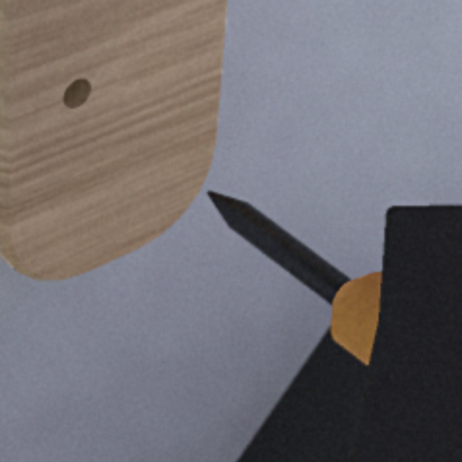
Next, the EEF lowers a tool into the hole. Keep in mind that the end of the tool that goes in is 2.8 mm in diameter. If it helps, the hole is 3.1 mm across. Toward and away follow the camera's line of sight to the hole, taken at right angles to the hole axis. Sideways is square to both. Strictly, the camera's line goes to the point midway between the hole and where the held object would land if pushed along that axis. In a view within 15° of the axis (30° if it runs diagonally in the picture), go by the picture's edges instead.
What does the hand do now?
It's lined up and straight, so slide it straight in.
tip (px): [208, 192]
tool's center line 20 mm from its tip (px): [367, 311]
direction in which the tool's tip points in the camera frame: [-0.73, -0.49, 0.47]
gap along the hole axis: 18.6 mm
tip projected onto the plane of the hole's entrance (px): [77, 93]
